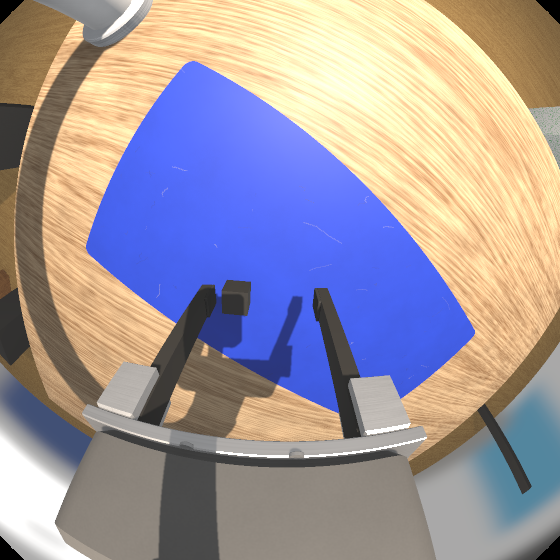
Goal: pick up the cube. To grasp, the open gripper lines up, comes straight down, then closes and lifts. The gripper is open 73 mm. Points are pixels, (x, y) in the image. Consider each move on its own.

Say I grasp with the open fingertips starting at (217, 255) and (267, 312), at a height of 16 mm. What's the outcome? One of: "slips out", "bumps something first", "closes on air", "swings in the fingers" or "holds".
slips out

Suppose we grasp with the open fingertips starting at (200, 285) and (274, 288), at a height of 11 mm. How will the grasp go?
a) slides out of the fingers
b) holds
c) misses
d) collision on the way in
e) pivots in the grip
b

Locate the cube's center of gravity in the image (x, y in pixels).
(236, 297)

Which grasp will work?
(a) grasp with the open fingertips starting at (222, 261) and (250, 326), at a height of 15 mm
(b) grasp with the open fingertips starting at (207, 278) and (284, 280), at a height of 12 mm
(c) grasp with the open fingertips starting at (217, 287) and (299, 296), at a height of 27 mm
(a)

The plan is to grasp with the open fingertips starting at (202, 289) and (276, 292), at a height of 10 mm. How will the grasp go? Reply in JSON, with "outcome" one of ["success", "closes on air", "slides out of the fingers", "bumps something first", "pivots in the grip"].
{"outcome": "success"}

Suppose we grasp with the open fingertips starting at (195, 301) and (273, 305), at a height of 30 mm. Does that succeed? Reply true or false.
false

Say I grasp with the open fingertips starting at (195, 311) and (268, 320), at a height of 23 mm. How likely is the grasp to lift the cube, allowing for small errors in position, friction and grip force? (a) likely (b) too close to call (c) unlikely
b
